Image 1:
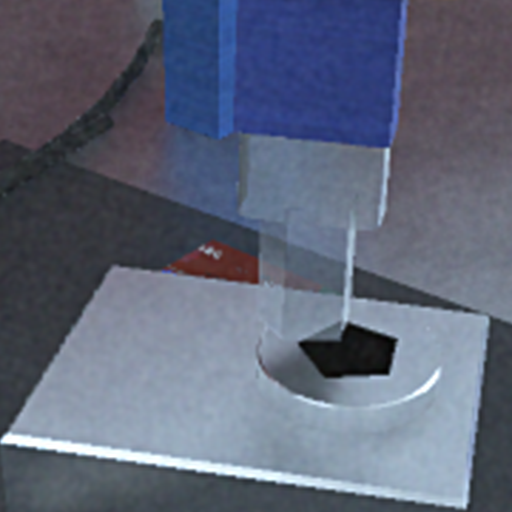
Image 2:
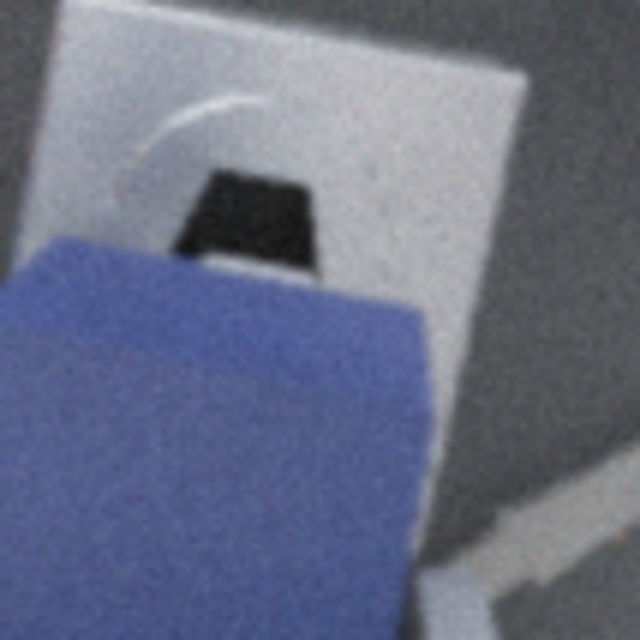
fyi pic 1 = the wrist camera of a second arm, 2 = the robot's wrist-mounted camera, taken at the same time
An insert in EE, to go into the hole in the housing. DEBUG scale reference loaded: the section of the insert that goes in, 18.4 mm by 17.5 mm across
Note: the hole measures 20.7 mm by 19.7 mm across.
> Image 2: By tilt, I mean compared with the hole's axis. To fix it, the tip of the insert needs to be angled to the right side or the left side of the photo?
It needs to be angled to the left side.

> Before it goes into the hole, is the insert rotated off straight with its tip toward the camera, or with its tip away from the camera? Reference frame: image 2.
It's rotated with its tip away from the camera.

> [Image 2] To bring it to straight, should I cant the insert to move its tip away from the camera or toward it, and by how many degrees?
Tip toward the camera, 4°

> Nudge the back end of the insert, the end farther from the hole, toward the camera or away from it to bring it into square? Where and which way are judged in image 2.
Away from it

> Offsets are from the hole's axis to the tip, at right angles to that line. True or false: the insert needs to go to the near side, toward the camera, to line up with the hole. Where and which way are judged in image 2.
True
